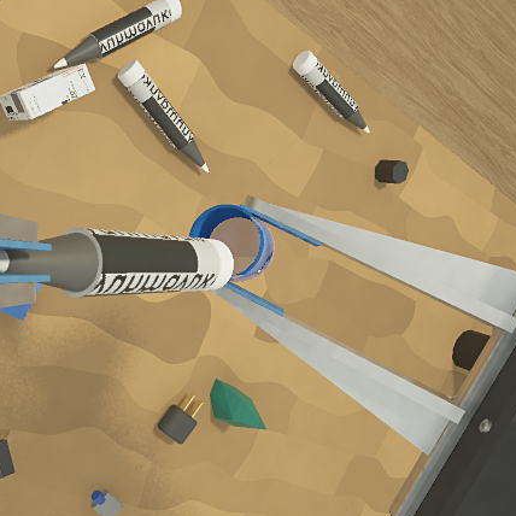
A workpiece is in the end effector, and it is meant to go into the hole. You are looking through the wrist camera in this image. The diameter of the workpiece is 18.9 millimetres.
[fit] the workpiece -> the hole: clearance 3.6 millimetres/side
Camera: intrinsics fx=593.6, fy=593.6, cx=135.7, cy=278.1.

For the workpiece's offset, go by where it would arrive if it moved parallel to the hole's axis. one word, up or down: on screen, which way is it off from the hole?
down

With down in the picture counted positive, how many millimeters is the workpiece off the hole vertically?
9 mm

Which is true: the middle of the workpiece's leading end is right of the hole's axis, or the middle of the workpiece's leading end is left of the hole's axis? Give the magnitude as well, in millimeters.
left, 4 mm

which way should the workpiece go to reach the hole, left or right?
right

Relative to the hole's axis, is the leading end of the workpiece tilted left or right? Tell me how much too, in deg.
right, 21 degrees

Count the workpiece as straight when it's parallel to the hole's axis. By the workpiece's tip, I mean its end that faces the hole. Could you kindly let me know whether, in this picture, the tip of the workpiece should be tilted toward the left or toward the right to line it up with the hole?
The tip should be tilted toward the left.

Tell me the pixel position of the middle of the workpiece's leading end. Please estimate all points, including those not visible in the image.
[211, 264]

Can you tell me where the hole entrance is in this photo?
[225, 241]

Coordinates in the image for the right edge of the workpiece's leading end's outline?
[232, 264]

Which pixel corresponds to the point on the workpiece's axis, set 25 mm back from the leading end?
[175, 264]

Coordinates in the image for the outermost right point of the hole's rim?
[260, 241]

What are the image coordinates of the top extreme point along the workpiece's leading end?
[211, 241]

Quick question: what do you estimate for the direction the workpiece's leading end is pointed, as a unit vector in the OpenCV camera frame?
[0.60, -0.01, 0.80]

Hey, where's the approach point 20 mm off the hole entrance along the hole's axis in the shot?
[218, 239]

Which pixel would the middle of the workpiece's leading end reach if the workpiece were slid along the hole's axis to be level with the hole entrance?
[214, 264]
